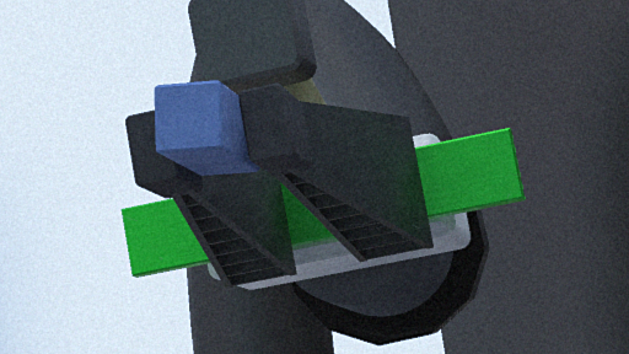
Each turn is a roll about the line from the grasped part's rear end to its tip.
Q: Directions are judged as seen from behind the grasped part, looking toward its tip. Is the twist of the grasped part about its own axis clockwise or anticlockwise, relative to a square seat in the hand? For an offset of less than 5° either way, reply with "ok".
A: Anticlockwise

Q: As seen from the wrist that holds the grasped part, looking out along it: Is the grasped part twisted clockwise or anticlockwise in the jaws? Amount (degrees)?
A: Anticlockwise, 8°

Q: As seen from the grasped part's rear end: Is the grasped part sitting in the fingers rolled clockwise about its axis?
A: No

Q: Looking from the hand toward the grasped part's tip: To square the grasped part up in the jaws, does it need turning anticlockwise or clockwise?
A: Clockwise
